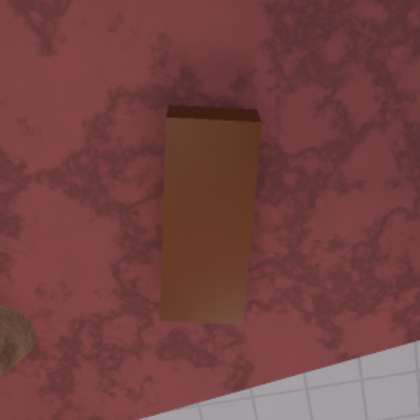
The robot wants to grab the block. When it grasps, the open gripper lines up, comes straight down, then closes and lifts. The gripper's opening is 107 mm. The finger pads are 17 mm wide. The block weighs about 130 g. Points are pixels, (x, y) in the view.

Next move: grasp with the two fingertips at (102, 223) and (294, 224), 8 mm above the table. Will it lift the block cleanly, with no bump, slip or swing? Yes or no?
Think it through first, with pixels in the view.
Way in: clear.
The fingers overlap it by 17 mm from their tips.
Width at the pads: 47 mm
Once gripped, the pads press on it head-on.
Weight: about 130 g
Center of mass: (207, 218), 6 mm horizontally from the middle of where it's gripped
The pads can hold that.
Answer: Yes
